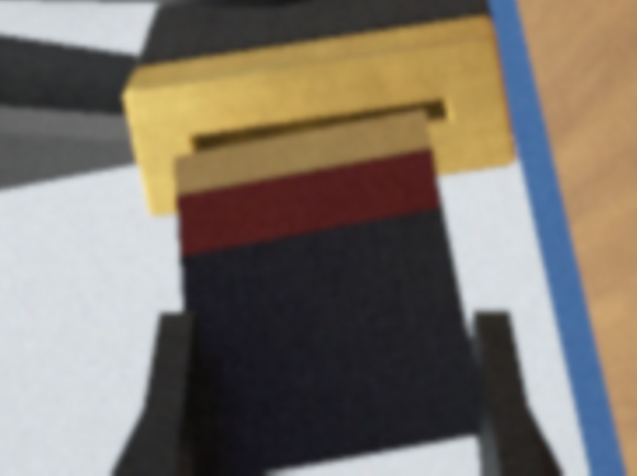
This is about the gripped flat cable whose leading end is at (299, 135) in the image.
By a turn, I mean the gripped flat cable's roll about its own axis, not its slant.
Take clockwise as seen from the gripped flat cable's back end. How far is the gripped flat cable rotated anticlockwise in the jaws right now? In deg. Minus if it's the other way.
8
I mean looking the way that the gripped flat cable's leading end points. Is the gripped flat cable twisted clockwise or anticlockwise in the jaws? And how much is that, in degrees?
8 deg anticlockwise
